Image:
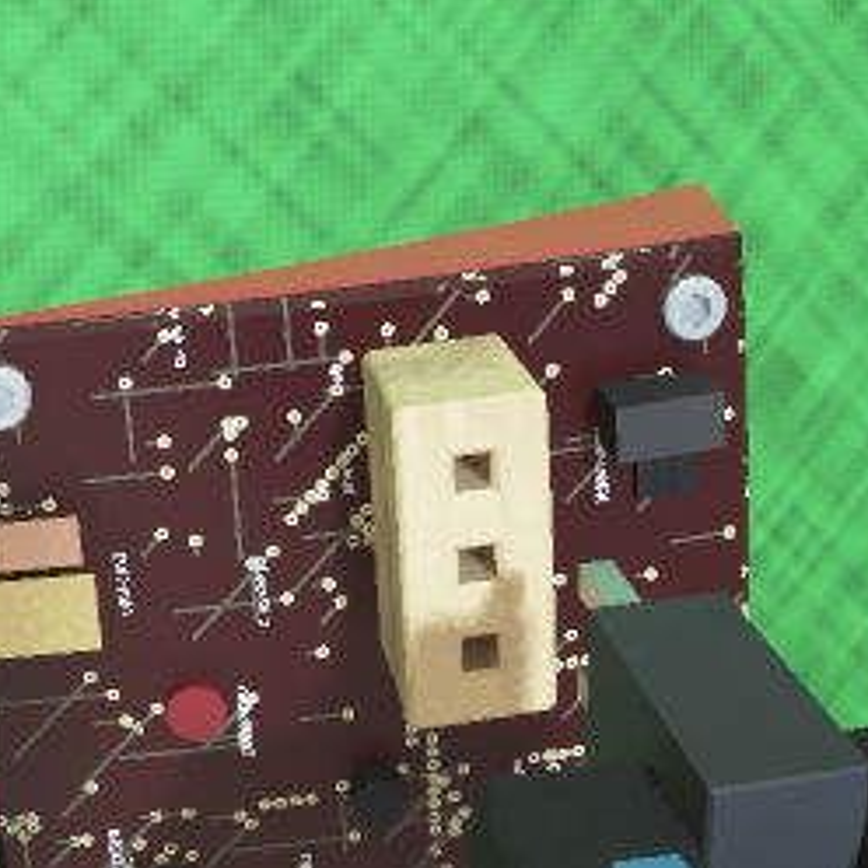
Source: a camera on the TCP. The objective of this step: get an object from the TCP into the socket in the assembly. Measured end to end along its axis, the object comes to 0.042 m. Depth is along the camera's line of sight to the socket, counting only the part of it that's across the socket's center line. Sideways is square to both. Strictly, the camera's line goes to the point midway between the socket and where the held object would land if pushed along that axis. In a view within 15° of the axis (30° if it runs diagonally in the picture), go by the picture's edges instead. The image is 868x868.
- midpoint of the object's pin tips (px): [592, 678]
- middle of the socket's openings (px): [478, 566]
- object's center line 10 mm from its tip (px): [627, 735]
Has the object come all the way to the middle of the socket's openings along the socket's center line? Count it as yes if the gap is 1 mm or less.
no
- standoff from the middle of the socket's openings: 17 mm
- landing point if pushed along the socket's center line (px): [542, 590]
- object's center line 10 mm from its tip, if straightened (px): [627, 739]
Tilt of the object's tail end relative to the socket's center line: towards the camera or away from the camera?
towards
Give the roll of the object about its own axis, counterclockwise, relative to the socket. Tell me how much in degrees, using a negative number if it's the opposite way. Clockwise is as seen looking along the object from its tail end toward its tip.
-3
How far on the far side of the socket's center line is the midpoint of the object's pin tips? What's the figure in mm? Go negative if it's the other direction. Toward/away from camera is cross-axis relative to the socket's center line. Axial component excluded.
5
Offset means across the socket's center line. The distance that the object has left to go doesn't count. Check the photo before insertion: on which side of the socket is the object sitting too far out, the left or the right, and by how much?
The right, 4 mm
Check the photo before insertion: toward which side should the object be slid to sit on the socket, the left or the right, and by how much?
The left, 4 mm
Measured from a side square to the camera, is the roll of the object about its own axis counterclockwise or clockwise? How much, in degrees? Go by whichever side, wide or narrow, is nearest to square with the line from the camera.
clockwise, 29 degrees
